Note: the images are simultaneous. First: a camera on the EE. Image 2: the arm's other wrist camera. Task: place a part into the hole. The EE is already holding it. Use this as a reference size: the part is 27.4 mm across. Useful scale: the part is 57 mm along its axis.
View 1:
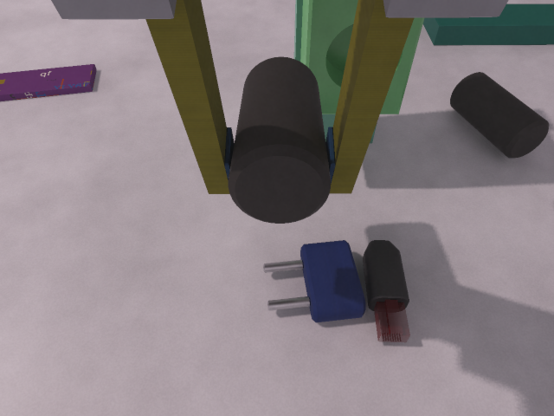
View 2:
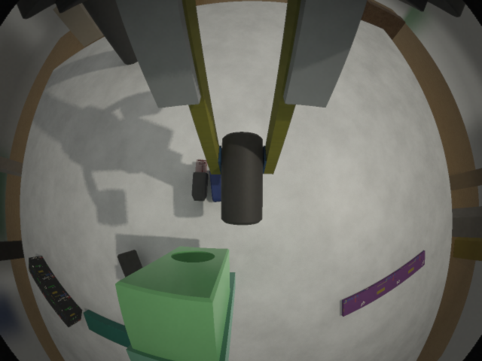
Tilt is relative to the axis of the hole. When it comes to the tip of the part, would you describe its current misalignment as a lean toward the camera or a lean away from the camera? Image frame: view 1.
Away

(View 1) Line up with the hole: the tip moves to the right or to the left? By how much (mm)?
right, 33.0 mm

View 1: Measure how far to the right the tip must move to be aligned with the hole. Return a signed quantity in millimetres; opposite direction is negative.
33.0

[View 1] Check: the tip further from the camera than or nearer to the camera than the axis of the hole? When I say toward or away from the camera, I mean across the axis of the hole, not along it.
nearer
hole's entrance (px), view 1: (363, 58)
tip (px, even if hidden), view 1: (281, 91)
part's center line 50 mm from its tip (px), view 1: (279, 176)
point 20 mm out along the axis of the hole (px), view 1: (370, 86)
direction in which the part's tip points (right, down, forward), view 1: [0.02, -0.68, 0.73]
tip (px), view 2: (241, 221)
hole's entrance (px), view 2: (192, 255)
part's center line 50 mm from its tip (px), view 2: (242, 146)
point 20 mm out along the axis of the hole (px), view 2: (192, 228)
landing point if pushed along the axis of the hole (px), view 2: (241, 258)
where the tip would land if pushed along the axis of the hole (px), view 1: (280, 55)
